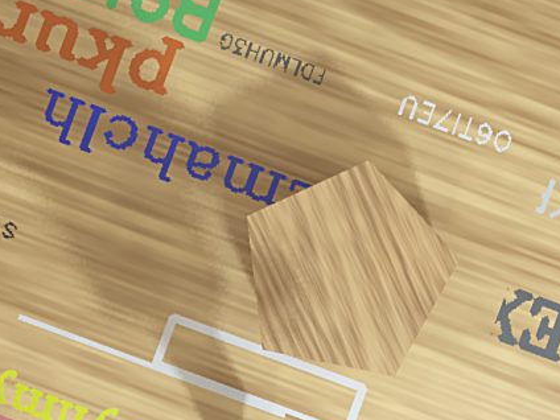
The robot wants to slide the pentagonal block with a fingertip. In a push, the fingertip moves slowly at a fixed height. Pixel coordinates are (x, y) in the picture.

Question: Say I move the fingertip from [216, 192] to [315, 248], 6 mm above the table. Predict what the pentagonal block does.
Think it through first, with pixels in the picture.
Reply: In the picture, it goes mostly right.
The center of mass is at [345, 269].
The push's line passes through the center of mass.
Pushing right, through the center of mass, slides it with almost no turn.
Answer: It slides along with almost no turn.
